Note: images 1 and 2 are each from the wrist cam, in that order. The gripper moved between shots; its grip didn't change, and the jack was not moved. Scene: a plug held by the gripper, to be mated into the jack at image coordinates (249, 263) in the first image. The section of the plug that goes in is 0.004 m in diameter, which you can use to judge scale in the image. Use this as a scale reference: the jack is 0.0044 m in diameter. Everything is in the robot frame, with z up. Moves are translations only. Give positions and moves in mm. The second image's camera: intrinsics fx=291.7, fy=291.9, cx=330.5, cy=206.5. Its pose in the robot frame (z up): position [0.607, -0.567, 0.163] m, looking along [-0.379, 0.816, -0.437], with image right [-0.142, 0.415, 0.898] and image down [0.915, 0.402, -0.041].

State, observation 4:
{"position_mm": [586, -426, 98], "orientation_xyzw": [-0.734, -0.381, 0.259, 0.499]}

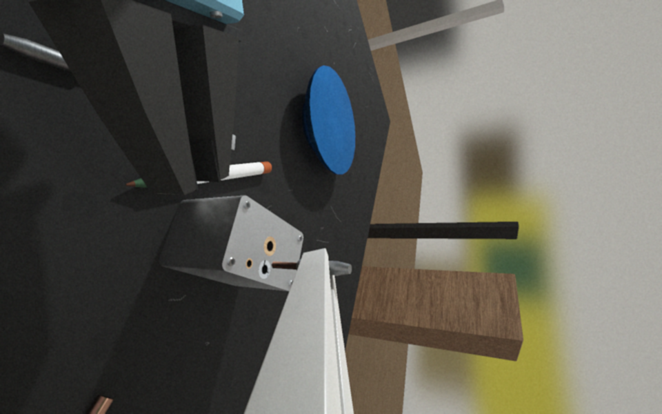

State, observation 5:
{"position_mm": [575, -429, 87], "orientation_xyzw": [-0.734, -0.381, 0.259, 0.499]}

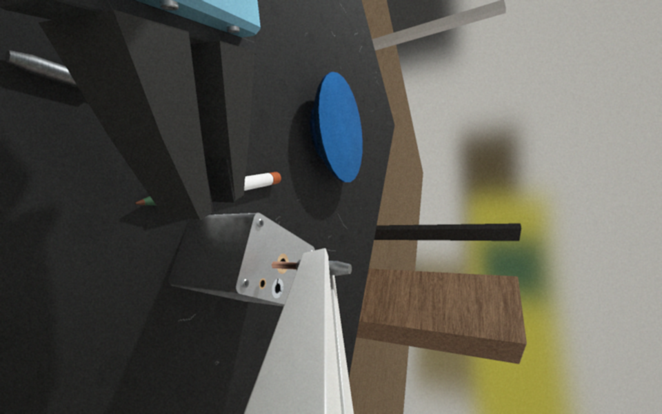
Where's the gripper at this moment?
[575, -429, 87]
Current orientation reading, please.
[-0.734, -0.381, 0.259, 0.499]
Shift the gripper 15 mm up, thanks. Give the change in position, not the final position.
[0, 0, 15]
